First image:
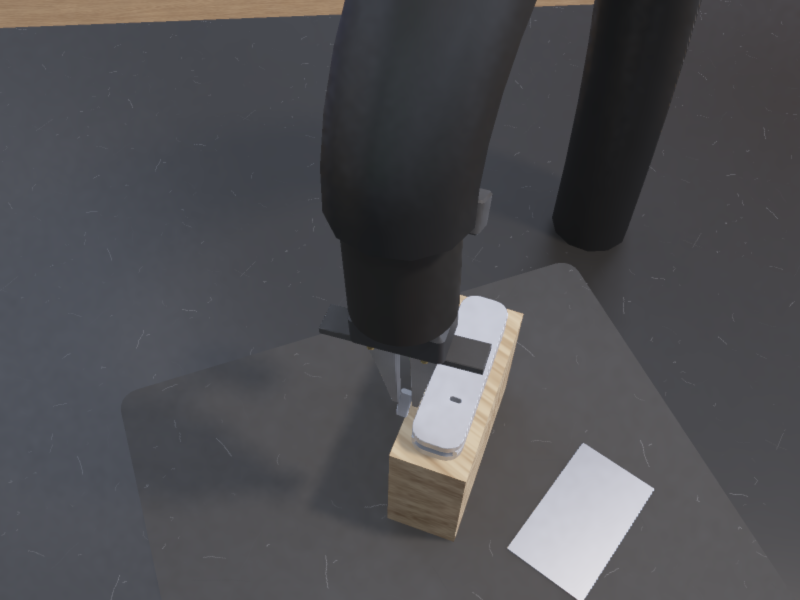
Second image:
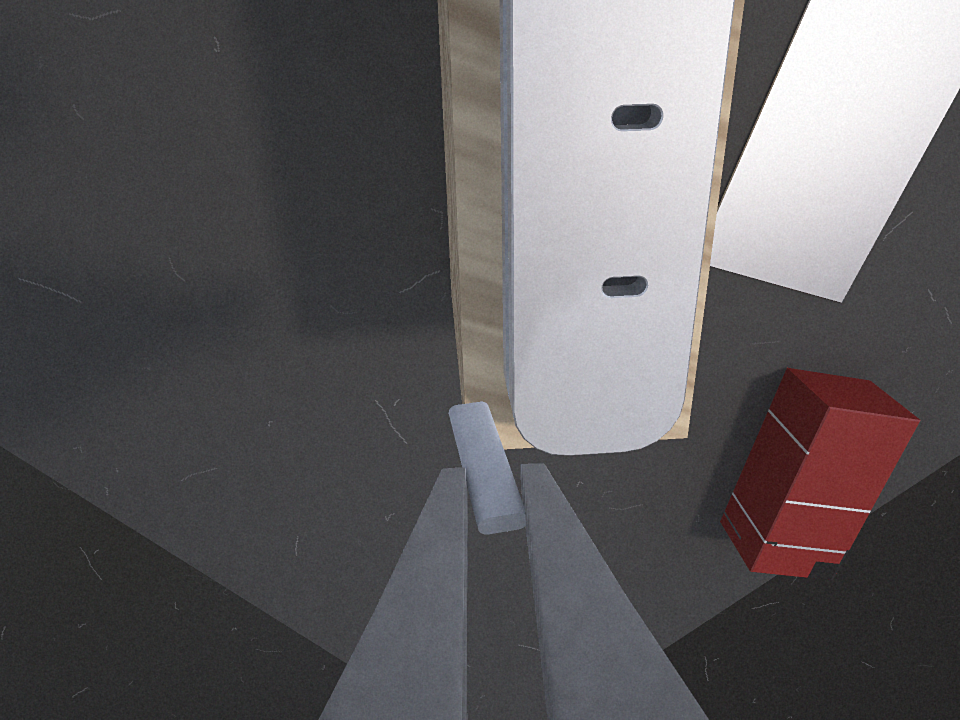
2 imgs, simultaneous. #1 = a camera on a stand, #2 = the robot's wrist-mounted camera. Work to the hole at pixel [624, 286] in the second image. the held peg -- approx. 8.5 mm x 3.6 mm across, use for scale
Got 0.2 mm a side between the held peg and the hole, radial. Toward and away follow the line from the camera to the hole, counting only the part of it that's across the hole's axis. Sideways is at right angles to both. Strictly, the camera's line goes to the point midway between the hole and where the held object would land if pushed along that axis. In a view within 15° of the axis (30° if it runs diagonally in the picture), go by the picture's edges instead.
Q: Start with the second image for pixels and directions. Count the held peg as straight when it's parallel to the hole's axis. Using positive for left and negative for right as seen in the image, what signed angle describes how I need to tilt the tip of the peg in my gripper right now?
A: -5°
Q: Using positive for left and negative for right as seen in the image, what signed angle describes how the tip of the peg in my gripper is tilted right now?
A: 5°
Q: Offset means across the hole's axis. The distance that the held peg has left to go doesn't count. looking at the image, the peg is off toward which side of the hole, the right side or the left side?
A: the left side
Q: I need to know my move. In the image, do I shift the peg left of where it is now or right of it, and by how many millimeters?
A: Right of it, 38.1 mm
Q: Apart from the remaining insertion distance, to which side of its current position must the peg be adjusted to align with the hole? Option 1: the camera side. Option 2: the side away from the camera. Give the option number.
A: 1
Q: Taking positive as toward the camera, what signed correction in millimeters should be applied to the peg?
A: +13.3 mm
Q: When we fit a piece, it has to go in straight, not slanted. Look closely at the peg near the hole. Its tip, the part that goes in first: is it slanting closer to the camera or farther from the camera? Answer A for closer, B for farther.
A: A
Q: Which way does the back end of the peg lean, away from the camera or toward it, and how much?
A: Away from the camera, 5 degrees.
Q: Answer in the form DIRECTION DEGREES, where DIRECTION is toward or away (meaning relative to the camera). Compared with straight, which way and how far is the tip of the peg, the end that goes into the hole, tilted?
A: toward 5
